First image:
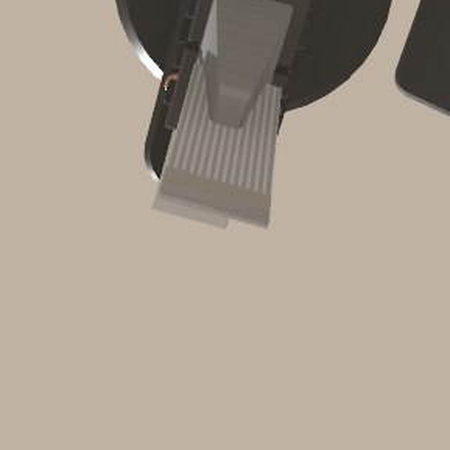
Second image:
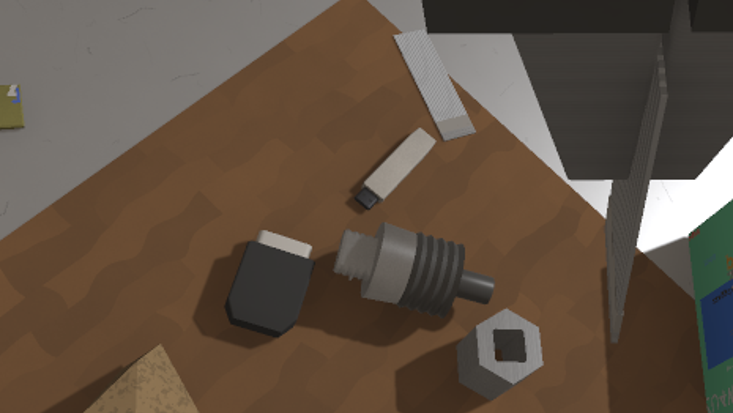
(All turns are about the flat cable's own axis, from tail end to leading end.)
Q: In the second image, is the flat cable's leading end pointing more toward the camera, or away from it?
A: Away

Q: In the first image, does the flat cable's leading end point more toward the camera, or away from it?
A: Toward

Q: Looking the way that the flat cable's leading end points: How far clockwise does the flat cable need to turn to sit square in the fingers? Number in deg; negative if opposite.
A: 1
